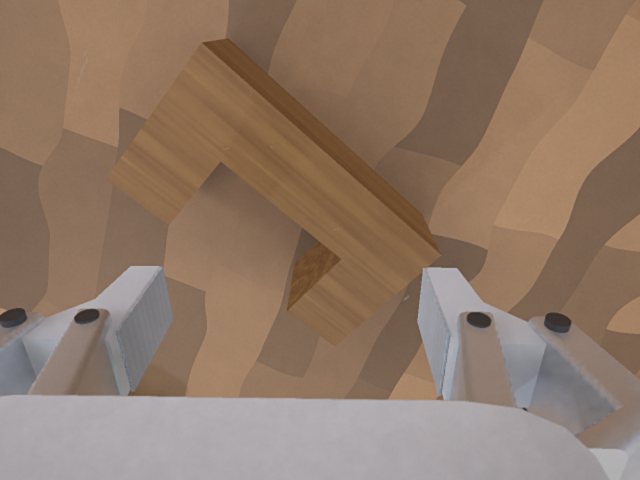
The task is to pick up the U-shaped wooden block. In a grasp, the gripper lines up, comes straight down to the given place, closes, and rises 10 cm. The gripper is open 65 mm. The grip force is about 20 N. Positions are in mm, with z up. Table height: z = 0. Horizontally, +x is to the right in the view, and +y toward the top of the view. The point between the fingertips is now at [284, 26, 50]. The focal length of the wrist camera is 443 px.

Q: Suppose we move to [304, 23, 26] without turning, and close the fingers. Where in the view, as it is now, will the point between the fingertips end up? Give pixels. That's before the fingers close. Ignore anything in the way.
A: [363, 259]

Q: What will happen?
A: It's held firmly, and lifts cleanly.

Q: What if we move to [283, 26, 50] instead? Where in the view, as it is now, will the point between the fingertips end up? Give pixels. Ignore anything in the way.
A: [288, 294]

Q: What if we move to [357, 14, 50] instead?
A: [565, 337]

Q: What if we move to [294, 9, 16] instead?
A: [329, 282]

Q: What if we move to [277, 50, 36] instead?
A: [266, 189]
